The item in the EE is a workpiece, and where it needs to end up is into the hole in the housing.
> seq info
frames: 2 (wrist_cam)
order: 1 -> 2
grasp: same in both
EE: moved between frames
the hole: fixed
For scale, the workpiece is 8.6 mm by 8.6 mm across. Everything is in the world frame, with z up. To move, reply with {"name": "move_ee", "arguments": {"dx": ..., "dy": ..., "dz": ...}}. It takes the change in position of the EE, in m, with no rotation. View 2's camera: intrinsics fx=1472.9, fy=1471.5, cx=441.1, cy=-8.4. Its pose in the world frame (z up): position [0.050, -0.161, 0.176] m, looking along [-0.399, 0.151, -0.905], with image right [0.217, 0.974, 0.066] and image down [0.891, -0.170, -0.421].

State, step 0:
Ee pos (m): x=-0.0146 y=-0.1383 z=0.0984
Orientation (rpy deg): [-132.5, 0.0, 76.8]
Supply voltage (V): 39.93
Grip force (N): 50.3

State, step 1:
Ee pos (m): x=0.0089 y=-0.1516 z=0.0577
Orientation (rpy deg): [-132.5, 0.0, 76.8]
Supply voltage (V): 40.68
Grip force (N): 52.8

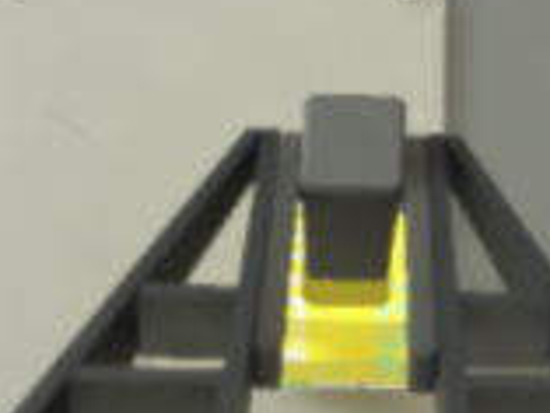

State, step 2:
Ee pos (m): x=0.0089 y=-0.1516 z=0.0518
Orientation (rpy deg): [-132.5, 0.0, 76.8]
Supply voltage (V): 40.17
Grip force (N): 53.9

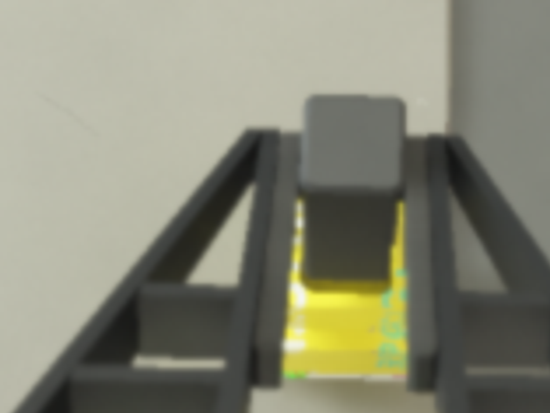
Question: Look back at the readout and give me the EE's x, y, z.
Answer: x=0.0089 y=-0.1516 z=0.0518

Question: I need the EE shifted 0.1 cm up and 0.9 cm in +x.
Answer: {"name": "move_ee", "arguments": {"dx": 0.0090, "dy": 0.0000, "dz": 0.0010}}

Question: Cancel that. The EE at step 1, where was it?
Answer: x=0.0089 y=-0.1516 z=0.0577
